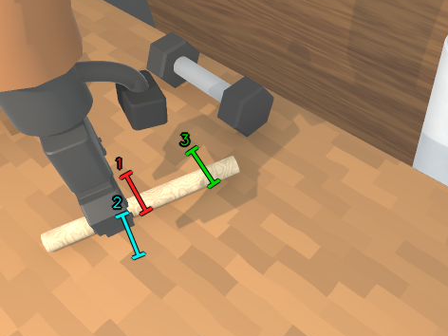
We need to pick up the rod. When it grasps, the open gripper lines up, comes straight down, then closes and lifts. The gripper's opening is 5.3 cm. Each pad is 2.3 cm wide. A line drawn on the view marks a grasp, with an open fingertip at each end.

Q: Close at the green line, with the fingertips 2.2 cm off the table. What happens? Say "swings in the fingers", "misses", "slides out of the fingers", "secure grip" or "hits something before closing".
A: misses
